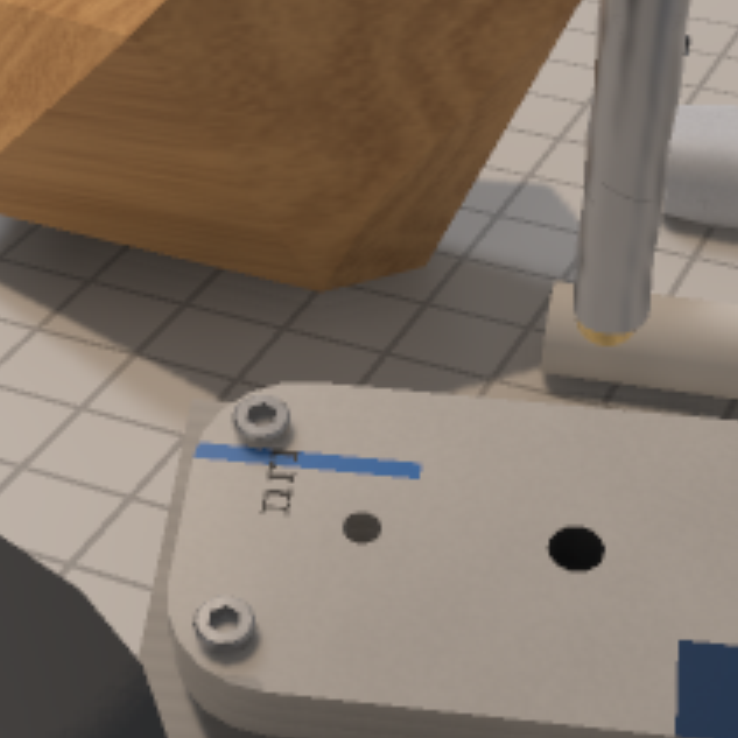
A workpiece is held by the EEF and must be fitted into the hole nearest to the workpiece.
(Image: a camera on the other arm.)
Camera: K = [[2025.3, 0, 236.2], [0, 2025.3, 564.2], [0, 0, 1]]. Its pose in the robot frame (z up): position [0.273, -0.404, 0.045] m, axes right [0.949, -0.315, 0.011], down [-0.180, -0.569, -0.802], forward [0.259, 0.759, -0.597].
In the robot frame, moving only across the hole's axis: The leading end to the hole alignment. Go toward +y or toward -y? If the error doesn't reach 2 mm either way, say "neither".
+y

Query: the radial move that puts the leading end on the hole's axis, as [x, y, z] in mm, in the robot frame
[3.5, 4.5, 1.9]

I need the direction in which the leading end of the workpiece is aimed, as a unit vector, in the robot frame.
[0.19, 0.29, -0.94]

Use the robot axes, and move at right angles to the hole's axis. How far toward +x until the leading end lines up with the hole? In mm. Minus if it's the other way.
3.5

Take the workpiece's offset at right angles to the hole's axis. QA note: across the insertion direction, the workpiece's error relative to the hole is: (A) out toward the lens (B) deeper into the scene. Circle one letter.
A

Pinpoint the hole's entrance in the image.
[576, 548]

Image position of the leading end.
[606, 323]

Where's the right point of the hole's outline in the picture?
[604, 553]

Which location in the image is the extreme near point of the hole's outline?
[572, 571]

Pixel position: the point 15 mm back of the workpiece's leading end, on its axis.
[625, 166]

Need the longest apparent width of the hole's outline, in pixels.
57 px

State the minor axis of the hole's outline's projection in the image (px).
46 px

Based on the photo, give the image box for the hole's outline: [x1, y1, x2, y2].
[548, 526, 604, 572]

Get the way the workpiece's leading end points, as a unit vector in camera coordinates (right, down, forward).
[0.07, 0.56, 0.83]

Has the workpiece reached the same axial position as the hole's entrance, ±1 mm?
No

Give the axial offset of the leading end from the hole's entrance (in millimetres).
35.3 mm

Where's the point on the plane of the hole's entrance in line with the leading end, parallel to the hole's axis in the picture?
[559, 605]

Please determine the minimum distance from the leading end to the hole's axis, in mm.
6.0 mm
